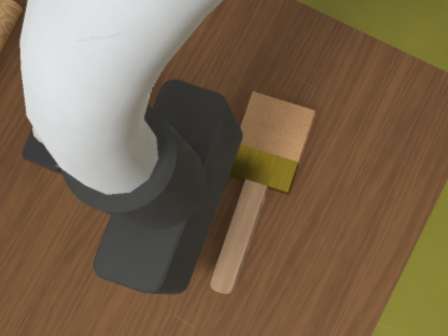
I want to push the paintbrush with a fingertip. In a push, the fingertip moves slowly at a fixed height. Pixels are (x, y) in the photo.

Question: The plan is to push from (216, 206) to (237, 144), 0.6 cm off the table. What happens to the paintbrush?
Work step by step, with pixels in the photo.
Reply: In the photo, it goes mostly up.
The center of mass is at (259, 176).
The push's line passes left of the center of mass.
Pushing up, left of the center of mass, turns it clockwise.
Answer: It slides, and turns clockwise by about 20° (seen from above).
